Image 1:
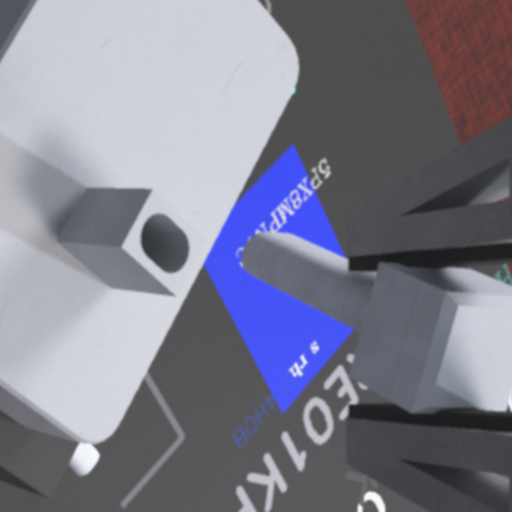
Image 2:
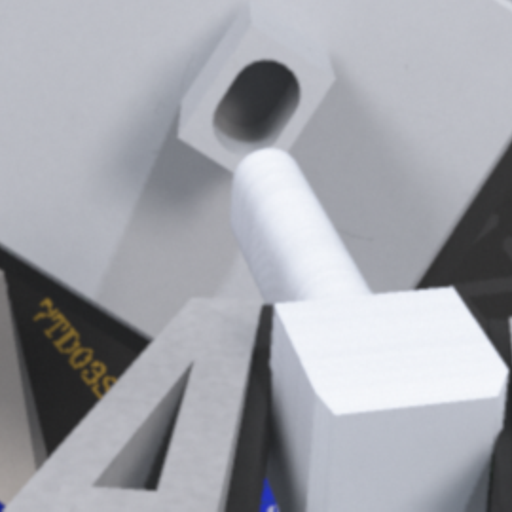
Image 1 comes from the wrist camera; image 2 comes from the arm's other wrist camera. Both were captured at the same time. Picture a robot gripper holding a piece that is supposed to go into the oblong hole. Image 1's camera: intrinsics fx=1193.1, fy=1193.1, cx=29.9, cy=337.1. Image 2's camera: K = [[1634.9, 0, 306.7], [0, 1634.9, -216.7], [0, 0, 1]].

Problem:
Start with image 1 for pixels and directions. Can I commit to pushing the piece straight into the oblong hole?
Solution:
Not yet. Swing the piece's rear end 13° up in the image and 11° away from the camera, pivoting on its tip. Turn it 31° clockwise, as seen from its rear end. Shift the piece 2.0 mm away from the camera. Then guide it straight in.
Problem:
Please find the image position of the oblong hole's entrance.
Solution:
(165, 243)
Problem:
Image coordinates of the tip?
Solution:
(269, 253)
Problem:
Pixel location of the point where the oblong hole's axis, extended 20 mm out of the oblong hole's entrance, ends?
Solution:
(276, 252)
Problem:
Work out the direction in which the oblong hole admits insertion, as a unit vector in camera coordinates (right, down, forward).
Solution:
[-0.59, -0.11, 0.80]
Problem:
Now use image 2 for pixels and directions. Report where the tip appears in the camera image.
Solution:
(263, 195)
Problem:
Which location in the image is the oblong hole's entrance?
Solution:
(256, 108)
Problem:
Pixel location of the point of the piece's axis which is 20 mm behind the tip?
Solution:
(334, 333)
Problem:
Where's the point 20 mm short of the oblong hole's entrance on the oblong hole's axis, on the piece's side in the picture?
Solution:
(261, 167)
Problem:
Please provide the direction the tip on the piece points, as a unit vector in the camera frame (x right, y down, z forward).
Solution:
[-0.27, -0.24, 0.93]
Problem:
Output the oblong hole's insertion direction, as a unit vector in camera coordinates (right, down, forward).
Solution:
[-0.05, -0.04, 1.00]
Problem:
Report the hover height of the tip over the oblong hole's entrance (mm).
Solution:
20.7
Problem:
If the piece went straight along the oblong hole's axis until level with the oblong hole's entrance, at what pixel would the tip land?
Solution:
(257, 129)
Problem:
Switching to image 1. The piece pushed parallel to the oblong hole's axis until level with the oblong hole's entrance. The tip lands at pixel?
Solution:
(153, 244)
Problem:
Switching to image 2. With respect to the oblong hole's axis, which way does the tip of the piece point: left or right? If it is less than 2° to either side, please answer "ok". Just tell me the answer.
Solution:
left
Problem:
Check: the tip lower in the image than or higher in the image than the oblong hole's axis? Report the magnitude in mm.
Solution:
2.0 mm lower
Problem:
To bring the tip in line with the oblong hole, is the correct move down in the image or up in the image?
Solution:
up
